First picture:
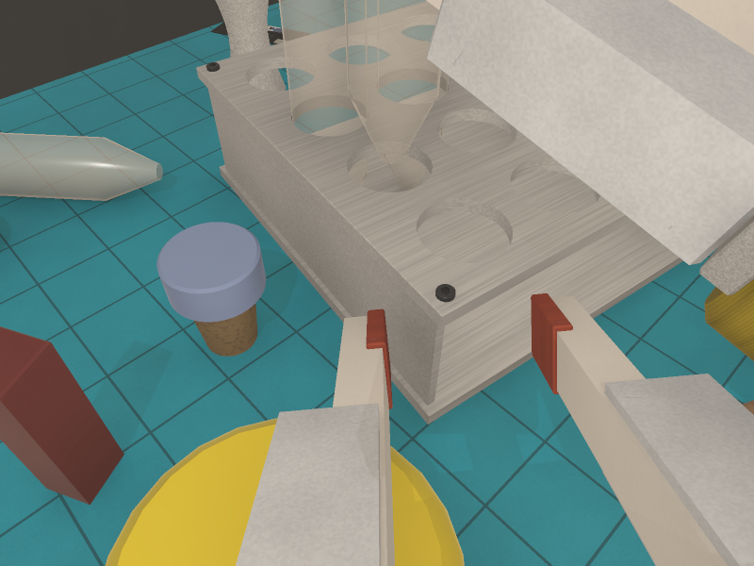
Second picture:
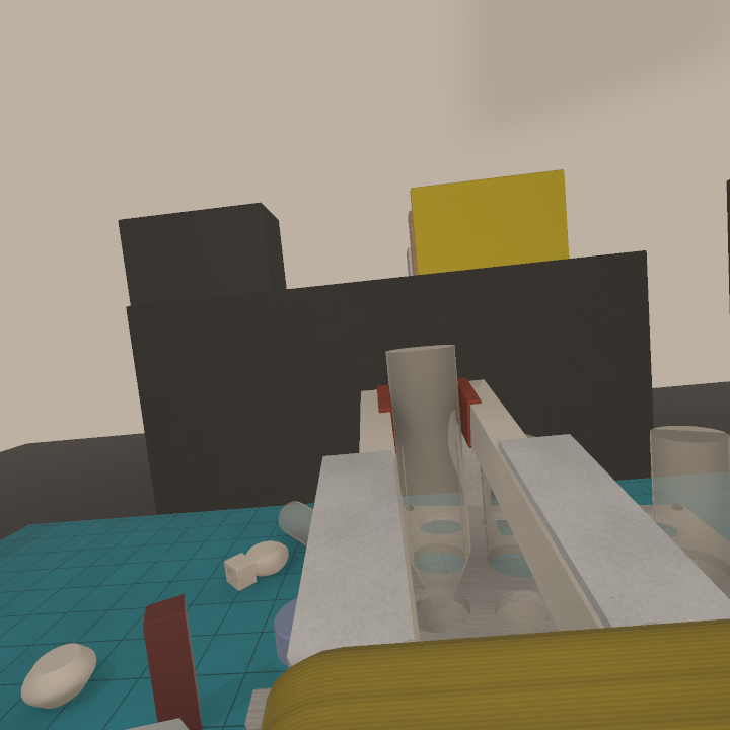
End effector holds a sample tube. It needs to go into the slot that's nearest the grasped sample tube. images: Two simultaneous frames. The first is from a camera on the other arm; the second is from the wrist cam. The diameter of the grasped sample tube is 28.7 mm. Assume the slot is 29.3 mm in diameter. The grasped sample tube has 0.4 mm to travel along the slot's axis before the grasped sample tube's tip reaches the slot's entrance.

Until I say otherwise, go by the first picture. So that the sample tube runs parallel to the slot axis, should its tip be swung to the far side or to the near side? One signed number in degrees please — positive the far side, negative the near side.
0
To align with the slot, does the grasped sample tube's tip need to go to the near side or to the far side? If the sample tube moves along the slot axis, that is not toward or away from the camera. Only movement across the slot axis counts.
near side
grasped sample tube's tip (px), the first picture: [391, 158]
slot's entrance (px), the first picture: [389, 165]
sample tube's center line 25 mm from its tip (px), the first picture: [393, 91]
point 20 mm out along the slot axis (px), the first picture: [390, 113]
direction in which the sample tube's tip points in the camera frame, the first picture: [0.00, 0.69, 0.73]
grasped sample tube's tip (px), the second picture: [442, 603]
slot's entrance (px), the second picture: [436, 608]
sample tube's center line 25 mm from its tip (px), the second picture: [437, 549]
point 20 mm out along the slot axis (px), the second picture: [432, 564]
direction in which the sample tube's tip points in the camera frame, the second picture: [0.10, 0.99, 0.08]
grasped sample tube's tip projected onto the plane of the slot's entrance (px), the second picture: [442, 604]
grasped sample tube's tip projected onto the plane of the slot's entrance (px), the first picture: [391, 159]
